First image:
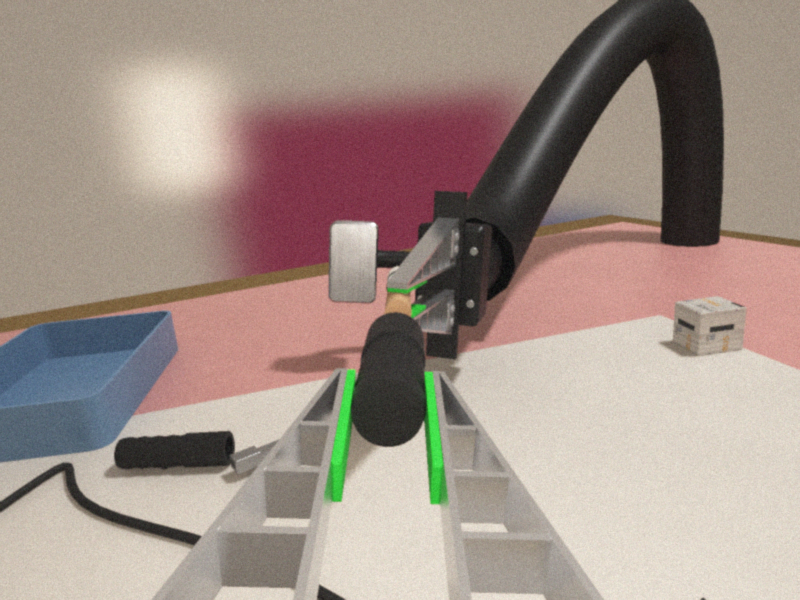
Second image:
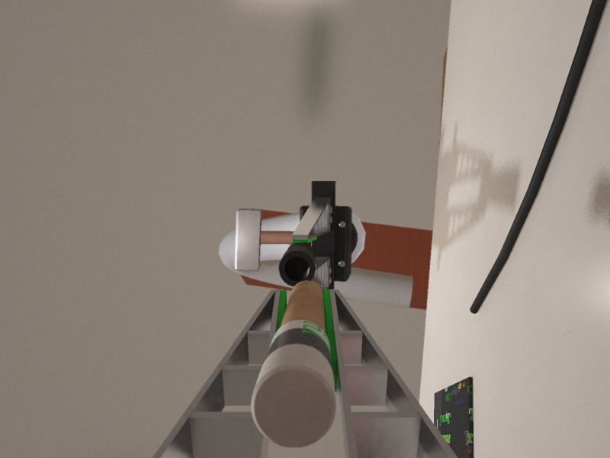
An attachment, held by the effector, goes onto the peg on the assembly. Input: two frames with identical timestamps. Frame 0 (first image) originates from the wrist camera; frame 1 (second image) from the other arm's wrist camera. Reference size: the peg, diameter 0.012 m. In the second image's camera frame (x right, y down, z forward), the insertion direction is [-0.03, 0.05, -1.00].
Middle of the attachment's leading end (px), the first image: [395, 339]
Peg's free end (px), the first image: [398, 313]
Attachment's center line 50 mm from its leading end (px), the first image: [389, 394]
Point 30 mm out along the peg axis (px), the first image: [397, 331]
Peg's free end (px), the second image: [306, 296]
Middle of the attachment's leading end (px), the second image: [296, 268]
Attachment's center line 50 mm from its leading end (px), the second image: [299, 256]
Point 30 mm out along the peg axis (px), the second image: [308, 282]
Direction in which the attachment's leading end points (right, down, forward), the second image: [-0.02, 0.07, -1.00]
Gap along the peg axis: 65 mm
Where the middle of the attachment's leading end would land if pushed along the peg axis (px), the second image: [288, 294]
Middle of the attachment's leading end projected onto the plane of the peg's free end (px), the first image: [397, 298]
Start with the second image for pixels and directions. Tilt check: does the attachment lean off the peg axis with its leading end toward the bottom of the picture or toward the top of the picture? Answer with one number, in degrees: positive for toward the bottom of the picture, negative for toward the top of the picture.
1
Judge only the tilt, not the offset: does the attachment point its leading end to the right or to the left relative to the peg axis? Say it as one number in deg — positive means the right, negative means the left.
1
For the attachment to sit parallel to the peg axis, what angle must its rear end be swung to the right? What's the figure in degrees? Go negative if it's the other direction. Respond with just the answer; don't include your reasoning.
1
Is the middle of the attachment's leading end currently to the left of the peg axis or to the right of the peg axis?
Left
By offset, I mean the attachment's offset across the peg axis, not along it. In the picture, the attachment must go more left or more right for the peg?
More right
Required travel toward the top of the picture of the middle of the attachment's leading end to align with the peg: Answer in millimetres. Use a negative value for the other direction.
-1
